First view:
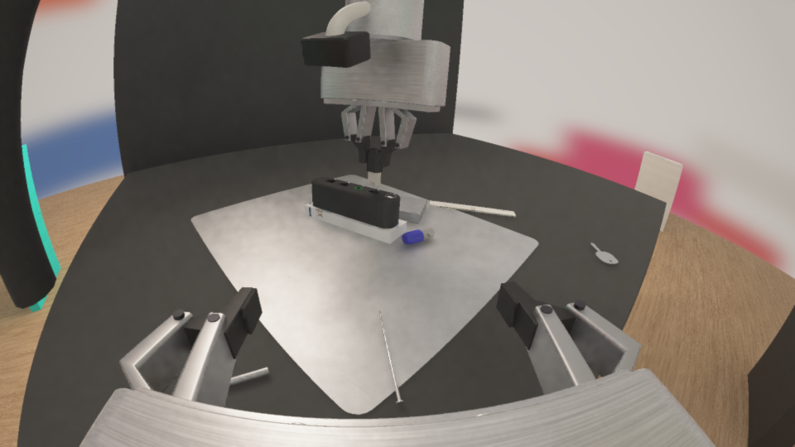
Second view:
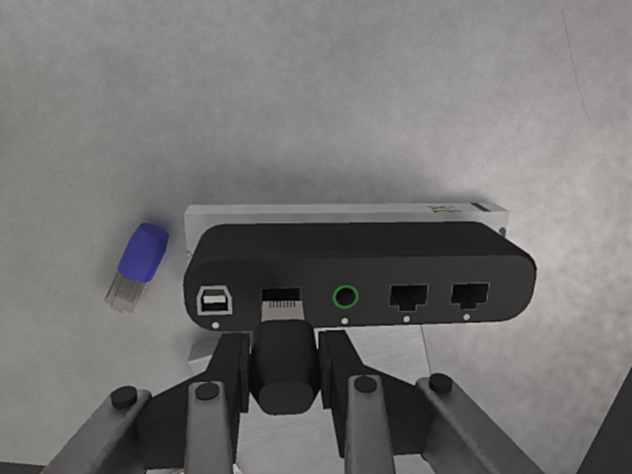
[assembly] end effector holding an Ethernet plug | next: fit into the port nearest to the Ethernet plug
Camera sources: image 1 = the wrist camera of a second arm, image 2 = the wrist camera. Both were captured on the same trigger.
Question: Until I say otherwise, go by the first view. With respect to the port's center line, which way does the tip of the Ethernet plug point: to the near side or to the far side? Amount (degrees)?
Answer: 0°
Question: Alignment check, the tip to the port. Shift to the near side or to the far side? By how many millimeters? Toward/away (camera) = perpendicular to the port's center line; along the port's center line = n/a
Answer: 0.0 mm
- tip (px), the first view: (373, 184)
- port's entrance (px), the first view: (373, 192)
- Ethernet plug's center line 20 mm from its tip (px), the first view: (374, 166)
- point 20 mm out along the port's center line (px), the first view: (374, 174)
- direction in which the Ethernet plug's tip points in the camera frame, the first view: [-0.07, 0.90, 0.42]
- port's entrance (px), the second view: (280, 298)
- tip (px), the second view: (282, 310)
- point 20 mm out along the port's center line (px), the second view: (282, 332)
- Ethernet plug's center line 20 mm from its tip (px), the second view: (284, 349)
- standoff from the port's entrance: 8.2 mm
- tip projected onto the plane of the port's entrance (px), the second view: (281, 298)
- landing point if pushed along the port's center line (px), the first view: (373, 192)
